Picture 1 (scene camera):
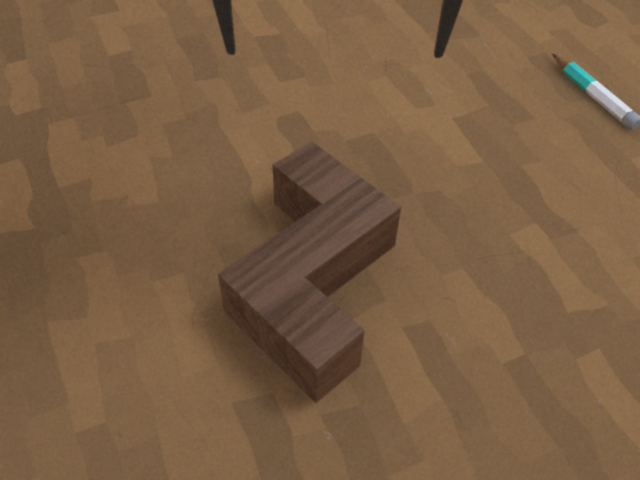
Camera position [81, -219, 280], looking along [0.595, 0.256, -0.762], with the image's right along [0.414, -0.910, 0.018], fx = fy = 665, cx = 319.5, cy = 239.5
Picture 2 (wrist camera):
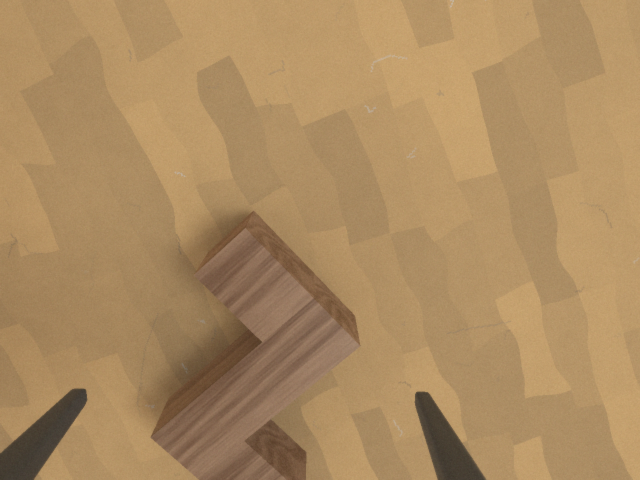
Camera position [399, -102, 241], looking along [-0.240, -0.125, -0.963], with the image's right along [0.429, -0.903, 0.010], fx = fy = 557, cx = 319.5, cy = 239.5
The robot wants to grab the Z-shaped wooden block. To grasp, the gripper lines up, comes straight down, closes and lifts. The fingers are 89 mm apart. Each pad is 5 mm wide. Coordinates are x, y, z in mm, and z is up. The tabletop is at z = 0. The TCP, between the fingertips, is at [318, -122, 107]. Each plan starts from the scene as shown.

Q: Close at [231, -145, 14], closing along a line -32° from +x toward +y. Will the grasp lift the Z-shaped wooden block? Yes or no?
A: Yes

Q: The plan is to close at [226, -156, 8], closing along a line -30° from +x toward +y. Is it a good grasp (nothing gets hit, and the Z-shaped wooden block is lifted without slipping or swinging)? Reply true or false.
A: true

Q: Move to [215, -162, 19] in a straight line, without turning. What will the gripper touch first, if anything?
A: Nothing

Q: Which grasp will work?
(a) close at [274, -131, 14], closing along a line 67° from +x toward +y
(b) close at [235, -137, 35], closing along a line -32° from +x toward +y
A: (a)

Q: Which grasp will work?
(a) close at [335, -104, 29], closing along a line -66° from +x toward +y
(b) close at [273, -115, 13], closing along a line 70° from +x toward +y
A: (b)

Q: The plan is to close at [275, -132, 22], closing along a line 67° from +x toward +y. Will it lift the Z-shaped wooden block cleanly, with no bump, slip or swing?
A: Yes.

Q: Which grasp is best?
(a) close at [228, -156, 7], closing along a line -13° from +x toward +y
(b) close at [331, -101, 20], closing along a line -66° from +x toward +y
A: (a)
